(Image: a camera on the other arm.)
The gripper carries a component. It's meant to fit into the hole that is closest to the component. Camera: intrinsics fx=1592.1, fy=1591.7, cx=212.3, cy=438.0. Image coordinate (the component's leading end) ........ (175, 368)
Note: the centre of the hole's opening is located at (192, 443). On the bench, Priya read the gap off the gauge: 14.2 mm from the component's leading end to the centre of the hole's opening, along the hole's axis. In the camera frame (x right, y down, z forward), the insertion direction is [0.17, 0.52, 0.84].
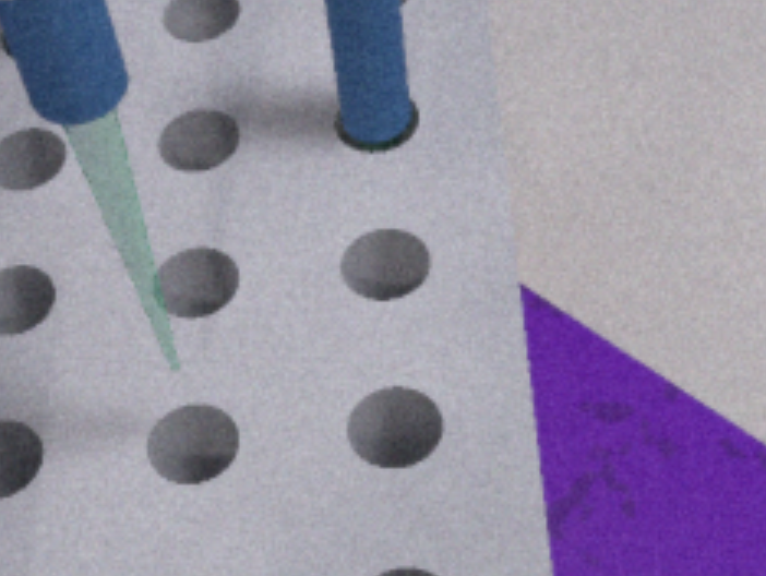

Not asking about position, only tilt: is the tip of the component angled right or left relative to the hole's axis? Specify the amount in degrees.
0°
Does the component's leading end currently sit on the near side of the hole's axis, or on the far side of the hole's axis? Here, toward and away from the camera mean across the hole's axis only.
far side
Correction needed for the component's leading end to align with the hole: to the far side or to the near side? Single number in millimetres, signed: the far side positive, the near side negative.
-2.9
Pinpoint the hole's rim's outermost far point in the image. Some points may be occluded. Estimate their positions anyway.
(180, 406)
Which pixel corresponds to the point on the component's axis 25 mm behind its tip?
(136, 253)
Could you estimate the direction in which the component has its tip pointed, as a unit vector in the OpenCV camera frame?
[0.17, 0.52, 0.84]
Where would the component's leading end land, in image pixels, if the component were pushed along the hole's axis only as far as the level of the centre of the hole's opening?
(194, 424)
